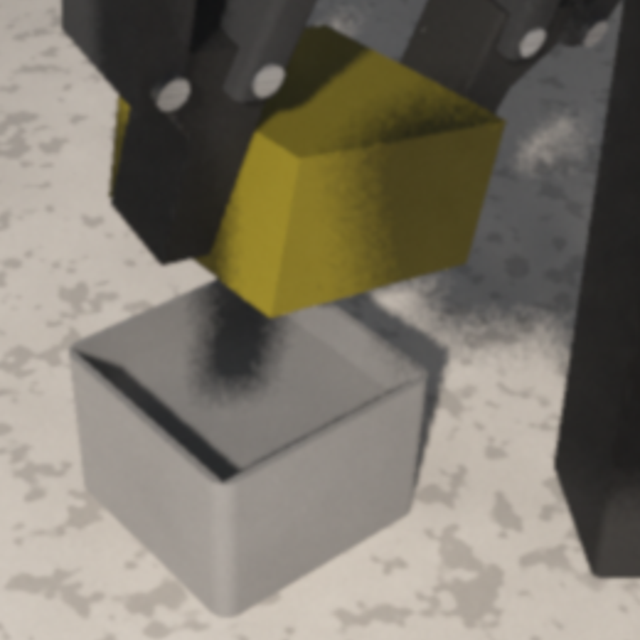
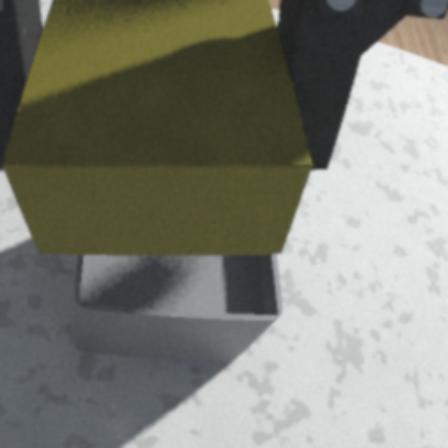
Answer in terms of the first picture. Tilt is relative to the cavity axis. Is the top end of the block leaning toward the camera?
No

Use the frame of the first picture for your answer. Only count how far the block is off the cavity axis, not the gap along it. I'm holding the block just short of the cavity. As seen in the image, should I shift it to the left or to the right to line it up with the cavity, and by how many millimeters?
To the left, 6.6 mm

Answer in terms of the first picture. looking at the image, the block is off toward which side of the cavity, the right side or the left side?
the right side

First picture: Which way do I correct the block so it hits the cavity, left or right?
left

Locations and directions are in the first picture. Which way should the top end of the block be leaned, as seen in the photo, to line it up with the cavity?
Left

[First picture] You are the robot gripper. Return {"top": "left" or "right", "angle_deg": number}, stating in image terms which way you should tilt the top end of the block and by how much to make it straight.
{"top": "left", "angle_deg": 8}

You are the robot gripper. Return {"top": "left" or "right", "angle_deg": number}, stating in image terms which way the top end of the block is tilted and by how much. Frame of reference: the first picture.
{"top": "right", "angle_deg": 8}

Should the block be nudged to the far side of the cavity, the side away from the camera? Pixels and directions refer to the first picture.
No
